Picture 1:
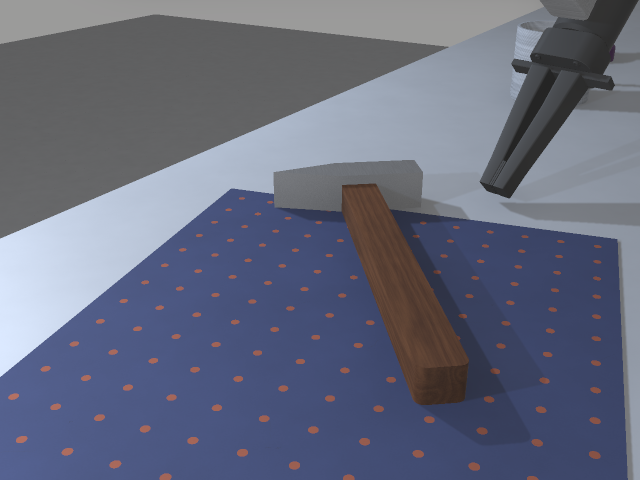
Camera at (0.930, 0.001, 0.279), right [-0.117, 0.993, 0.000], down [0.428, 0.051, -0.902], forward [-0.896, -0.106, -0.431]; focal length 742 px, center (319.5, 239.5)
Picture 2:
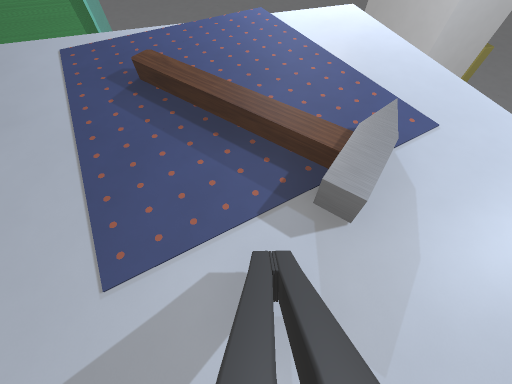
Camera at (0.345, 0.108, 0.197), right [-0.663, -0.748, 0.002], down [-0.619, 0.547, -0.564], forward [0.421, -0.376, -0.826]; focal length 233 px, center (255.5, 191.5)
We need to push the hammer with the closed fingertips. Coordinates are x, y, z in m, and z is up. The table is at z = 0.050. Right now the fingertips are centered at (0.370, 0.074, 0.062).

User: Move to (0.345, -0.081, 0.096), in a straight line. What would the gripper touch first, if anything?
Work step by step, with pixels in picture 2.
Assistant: Path of the gripper's tip: (271, 264) to (468, 121)
Height above the table: 0.012 m to 0.046 m
After 0.054 m, a finger hits the hammer at (361, 199).
Answer: The hammer
